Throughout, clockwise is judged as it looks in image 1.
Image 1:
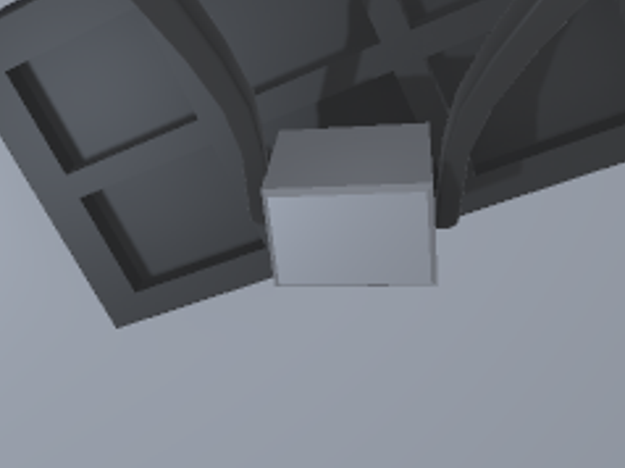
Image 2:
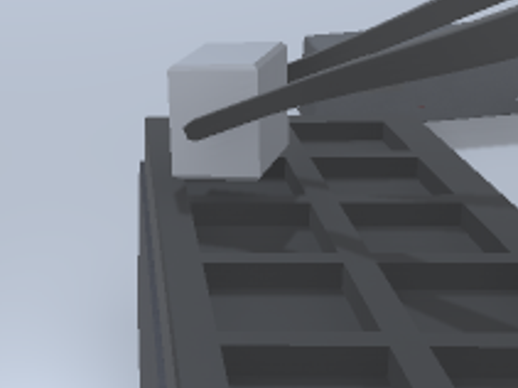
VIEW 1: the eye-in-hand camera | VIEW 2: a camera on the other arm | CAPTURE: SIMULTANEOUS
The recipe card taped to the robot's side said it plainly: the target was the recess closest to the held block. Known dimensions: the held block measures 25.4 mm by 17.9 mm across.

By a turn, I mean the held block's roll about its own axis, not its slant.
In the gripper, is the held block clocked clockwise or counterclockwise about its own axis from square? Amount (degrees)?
counterclockwise, 5 degrees

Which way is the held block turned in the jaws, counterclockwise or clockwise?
counterclockwise
